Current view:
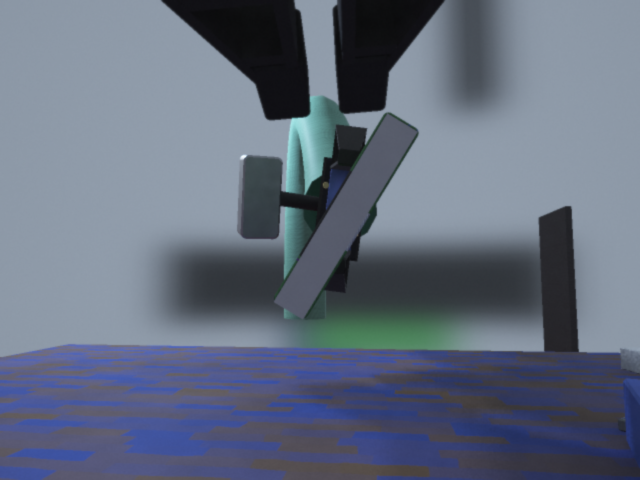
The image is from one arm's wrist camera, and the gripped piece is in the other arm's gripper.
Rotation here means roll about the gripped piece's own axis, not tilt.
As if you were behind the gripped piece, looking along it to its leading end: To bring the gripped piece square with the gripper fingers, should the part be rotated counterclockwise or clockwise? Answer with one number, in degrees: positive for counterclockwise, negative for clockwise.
-24
